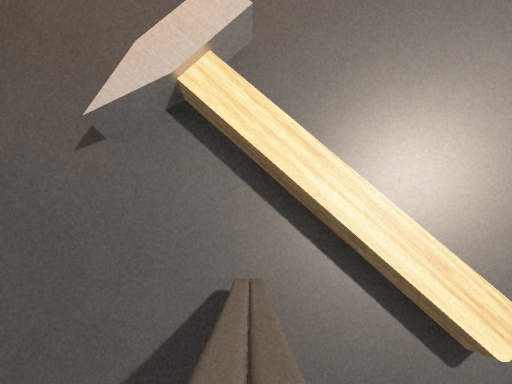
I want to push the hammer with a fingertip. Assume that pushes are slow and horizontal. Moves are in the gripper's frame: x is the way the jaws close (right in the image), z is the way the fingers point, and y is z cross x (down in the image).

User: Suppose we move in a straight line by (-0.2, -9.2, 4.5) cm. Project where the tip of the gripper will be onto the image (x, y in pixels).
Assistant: (249, 71)

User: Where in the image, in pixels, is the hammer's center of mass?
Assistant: (199, 68)

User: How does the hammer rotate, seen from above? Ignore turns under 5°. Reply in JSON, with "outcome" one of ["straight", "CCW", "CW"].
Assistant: {"outcome": "CCW"}
